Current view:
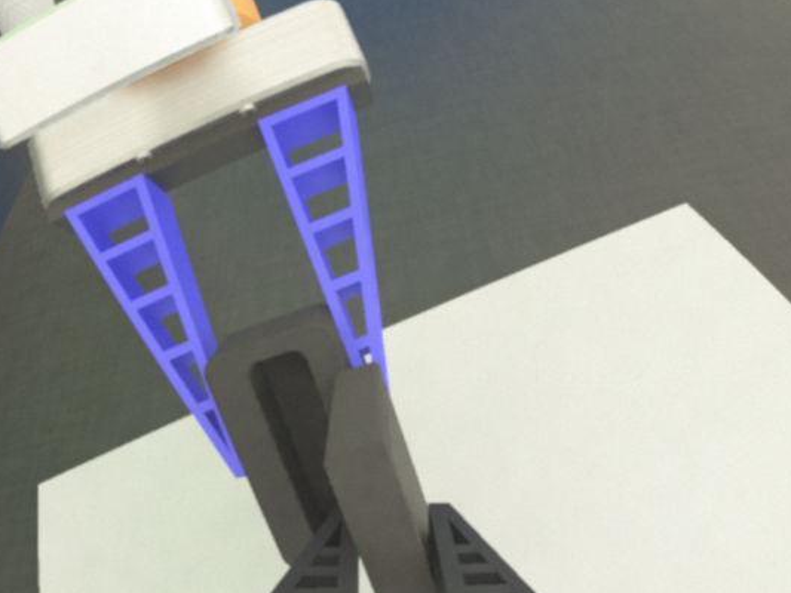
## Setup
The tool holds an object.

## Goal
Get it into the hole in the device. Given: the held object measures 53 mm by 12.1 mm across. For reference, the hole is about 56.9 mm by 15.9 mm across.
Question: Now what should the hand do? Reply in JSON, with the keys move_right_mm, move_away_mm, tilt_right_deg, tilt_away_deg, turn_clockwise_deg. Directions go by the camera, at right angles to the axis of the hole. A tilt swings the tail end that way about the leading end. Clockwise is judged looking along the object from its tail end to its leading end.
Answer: {"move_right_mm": -20.4, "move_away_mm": 0.1, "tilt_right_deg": 0, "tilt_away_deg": 1, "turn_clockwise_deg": 0}
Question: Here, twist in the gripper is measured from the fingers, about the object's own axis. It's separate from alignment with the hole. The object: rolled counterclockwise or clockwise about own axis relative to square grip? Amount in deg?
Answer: counterclockwise, 18°
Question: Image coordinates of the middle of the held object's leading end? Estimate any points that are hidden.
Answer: (387, 458)
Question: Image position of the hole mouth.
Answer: (311, 454)
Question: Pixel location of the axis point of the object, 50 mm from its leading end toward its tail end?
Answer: (394, 545)
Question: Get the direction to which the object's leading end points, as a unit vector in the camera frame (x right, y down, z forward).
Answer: [-0.02, -0.30, 0.95]
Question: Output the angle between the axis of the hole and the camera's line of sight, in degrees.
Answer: 22°
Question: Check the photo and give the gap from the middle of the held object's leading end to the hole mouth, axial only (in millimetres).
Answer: 0.5 mm
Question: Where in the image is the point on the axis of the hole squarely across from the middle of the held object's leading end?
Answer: (311, 455)
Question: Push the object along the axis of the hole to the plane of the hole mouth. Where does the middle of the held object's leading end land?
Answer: (387, 457)
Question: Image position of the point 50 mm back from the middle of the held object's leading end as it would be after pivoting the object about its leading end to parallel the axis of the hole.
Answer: (395, 548)
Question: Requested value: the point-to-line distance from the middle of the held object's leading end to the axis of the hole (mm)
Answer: 20.4 mm
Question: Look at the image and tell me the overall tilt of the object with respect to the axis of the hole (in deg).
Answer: 1°
